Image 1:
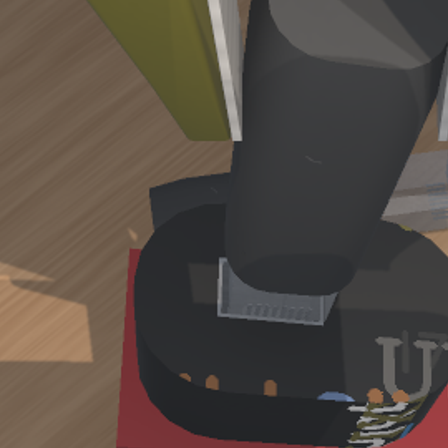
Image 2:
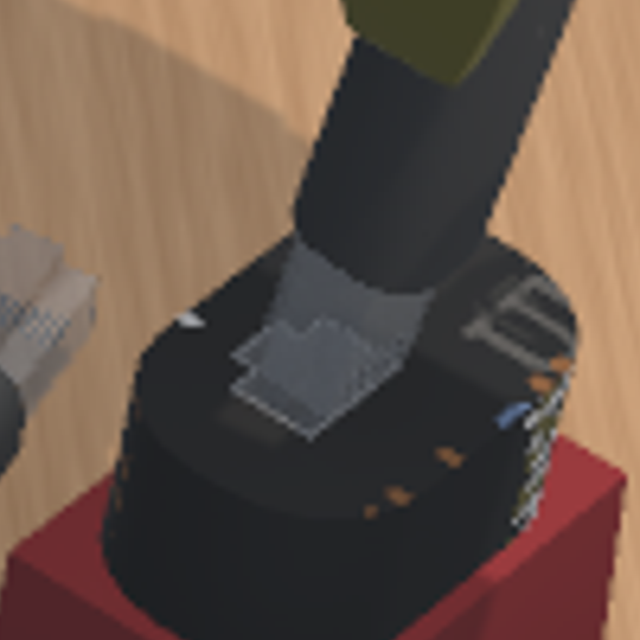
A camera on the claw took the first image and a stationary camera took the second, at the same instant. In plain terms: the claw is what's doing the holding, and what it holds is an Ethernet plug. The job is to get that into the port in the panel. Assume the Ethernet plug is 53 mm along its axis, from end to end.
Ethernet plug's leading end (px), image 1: (277, 292)
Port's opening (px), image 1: (271, 291)
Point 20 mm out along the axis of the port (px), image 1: (291, 196)
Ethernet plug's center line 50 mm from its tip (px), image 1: (352, 19)
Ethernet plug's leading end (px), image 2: (333, 364)
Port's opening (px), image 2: (316, 376)
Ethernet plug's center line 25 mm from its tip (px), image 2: (419, 136)
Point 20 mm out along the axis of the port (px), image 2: (362, 180)
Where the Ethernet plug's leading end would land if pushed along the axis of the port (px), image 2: (329, 378)
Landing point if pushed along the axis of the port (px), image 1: (276, 298)
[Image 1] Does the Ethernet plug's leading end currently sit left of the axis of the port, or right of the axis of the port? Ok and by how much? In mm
Right, 1 mm
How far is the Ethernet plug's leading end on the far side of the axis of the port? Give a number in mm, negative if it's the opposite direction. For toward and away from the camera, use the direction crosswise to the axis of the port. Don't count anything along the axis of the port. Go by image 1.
-1
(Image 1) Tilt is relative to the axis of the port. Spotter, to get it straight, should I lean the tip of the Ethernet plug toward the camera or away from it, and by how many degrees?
Toward the camera, 6°
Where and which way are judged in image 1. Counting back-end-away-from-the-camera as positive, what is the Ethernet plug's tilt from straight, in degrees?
-6 degrees
